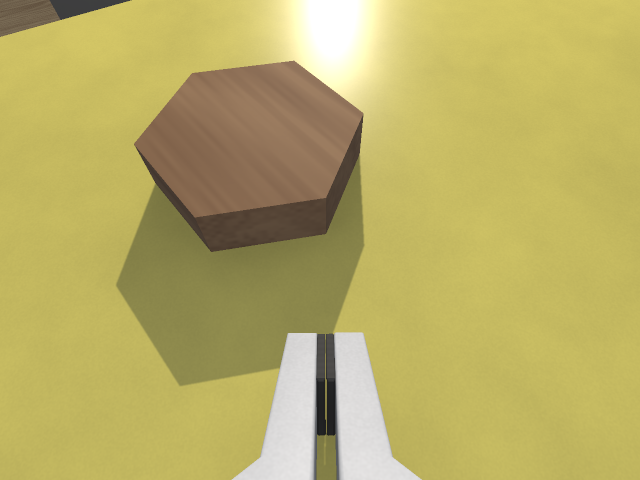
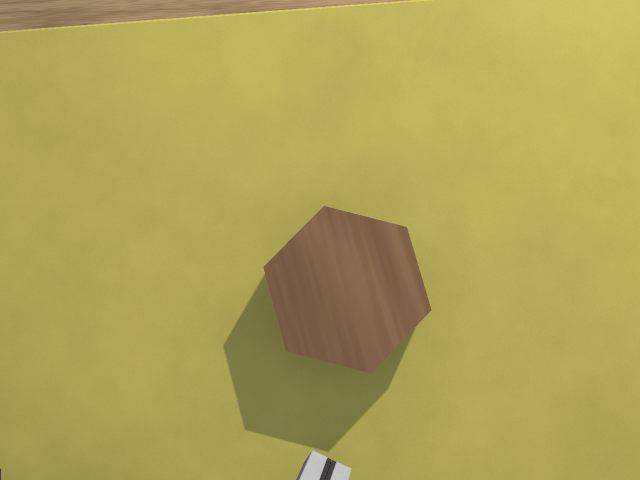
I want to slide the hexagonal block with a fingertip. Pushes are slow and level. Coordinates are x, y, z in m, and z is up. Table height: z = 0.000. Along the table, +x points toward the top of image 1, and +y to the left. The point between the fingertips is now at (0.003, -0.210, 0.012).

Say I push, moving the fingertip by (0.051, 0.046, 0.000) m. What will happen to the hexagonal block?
It slides, and turns clockwise by about 20° (seen from above).

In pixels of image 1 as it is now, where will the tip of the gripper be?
(188, 208)

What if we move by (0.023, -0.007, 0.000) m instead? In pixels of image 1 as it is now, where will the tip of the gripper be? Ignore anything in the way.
(349, 281)

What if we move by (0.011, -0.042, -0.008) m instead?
(465, 328)
